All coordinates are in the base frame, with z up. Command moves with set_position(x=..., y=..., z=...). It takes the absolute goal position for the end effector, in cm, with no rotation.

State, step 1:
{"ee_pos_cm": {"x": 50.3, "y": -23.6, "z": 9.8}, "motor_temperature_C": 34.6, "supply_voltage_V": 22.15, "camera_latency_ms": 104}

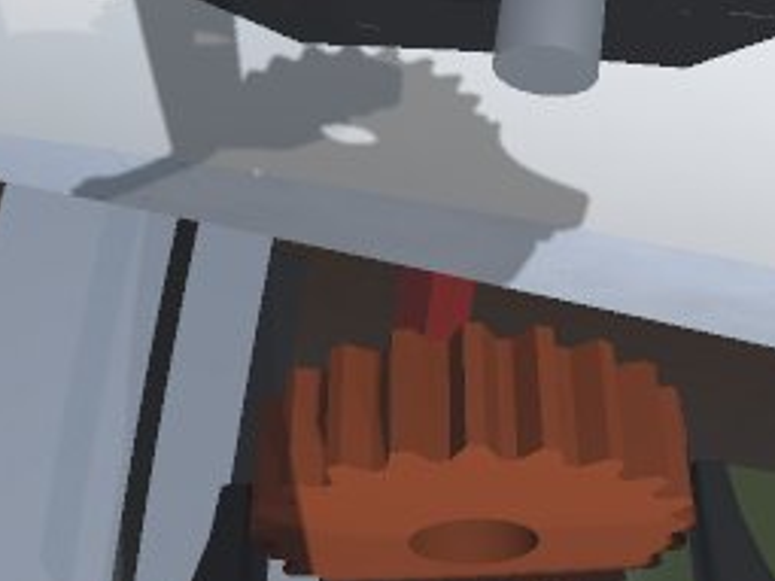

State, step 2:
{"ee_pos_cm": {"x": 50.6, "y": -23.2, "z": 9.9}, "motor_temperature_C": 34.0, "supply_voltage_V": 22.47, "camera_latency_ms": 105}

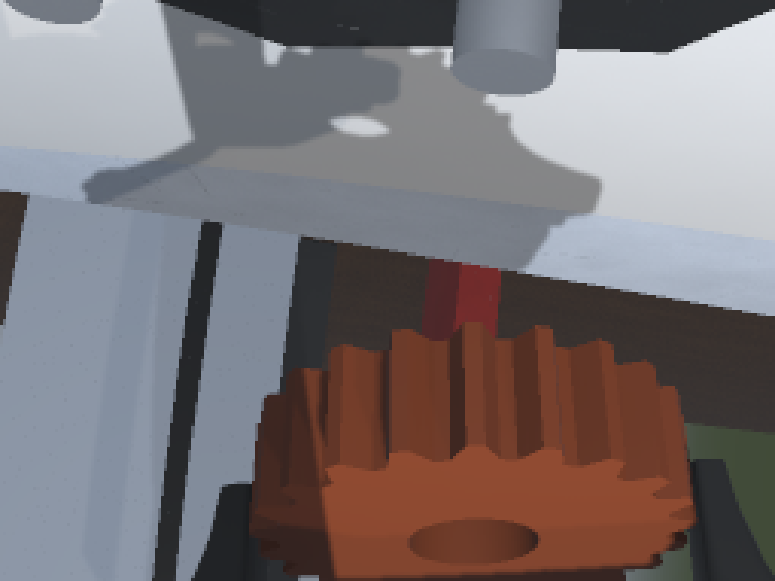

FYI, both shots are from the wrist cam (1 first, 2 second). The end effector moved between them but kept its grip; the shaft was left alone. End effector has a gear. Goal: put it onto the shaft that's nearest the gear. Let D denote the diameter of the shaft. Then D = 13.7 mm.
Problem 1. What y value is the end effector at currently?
-23.2 cm
